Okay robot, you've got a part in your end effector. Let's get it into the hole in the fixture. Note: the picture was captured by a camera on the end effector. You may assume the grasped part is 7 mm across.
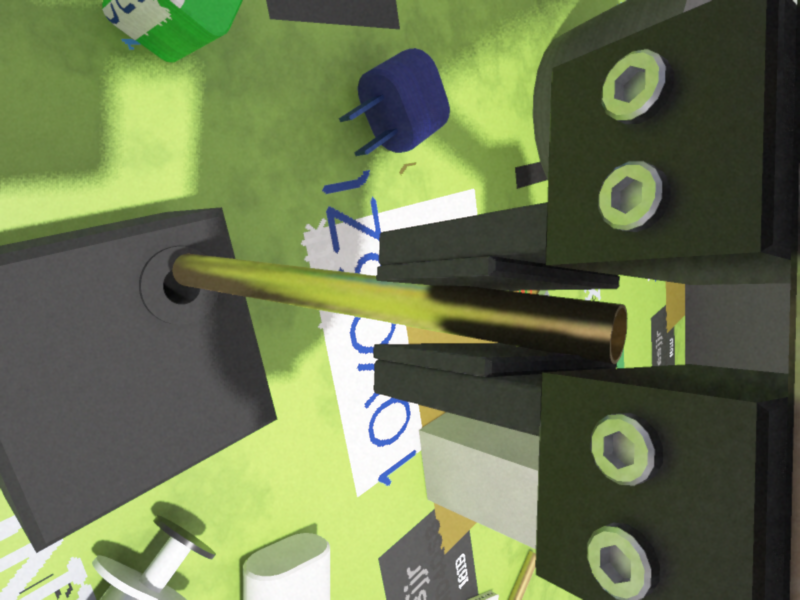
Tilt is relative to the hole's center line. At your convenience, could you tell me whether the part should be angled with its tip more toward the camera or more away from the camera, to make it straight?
Away
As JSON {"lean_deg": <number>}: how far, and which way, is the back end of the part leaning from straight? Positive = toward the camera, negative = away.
{"lean_deg": -7}
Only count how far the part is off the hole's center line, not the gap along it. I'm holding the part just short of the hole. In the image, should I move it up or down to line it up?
down
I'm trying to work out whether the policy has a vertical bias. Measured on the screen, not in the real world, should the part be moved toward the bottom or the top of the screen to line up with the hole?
Bottom
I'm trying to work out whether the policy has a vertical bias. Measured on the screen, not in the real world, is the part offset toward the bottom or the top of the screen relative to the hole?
Top
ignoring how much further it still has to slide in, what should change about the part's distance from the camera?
make it farther
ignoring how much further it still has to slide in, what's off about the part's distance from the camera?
it's too close
